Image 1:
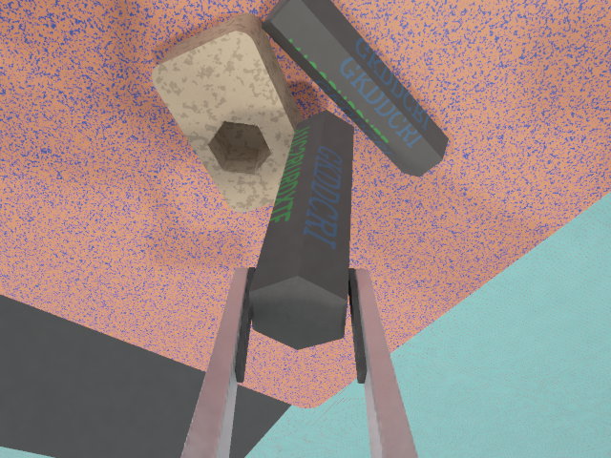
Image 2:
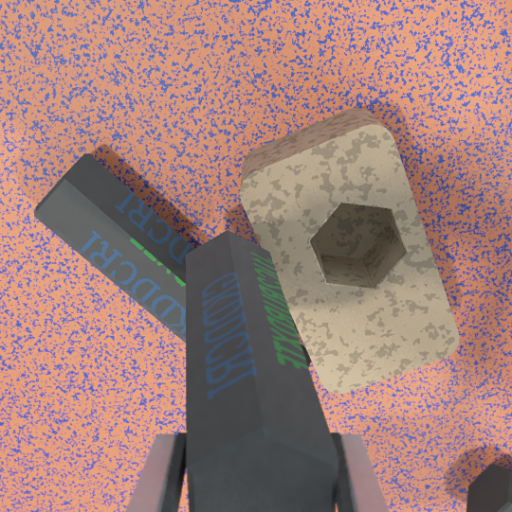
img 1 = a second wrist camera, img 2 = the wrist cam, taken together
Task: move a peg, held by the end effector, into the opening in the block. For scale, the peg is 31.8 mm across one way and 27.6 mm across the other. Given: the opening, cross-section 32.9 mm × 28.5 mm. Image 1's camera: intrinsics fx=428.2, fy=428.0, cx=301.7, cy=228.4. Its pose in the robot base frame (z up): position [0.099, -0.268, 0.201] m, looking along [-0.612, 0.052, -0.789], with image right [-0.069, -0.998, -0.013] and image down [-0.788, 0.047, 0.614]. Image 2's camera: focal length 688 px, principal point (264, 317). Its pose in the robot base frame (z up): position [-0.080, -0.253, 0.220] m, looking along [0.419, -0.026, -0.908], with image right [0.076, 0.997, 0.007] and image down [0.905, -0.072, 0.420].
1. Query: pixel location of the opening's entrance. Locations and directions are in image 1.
(239, 149)
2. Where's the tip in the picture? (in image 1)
(325, 139)
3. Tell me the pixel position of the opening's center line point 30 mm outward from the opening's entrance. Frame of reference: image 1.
(231, 179)
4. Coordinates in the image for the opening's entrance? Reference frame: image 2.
(358, 247)
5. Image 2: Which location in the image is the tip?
(228, 274)
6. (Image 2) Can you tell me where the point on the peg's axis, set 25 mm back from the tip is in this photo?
(232, 304)
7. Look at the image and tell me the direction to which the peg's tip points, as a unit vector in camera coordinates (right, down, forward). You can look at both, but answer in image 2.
[-0.10, -0.42, 0.90]
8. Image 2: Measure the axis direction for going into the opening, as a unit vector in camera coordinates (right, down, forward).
[-0.01, -0.42, 0.91]
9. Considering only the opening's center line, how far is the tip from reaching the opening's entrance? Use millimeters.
4 mm
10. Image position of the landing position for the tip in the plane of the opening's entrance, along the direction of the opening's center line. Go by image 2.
(228, 270)
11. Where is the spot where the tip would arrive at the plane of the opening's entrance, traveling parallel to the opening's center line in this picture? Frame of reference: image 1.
(324, 135)
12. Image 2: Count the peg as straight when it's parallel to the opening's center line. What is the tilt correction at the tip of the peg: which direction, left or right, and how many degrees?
Right, 6°
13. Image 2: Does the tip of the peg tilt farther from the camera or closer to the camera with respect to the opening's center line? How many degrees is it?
1° closer
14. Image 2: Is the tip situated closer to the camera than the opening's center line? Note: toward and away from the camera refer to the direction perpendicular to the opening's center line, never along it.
no
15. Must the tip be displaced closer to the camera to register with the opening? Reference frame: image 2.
yes
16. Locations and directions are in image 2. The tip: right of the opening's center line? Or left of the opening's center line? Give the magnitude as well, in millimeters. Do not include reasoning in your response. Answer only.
44 mm left
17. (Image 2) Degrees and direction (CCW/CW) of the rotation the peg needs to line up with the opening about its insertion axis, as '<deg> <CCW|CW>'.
23 CCW
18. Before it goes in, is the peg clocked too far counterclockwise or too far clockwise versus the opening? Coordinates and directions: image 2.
clockwise
